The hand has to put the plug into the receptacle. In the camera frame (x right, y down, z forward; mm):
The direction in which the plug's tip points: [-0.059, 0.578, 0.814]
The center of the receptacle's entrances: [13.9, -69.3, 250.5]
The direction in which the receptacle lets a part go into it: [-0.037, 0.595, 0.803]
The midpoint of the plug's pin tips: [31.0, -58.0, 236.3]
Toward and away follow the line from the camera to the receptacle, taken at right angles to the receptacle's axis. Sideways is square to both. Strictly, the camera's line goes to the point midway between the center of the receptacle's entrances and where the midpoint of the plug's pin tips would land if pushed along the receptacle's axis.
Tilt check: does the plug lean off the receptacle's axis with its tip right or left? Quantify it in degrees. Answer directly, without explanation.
Left, 1°

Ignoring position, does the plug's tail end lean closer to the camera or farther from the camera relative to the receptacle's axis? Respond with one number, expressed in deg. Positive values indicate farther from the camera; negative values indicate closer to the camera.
-1

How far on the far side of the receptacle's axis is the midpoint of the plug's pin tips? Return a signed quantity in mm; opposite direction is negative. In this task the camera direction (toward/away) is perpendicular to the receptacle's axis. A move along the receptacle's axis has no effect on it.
-15.0

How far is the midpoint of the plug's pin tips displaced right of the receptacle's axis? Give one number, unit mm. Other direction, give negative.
19.2
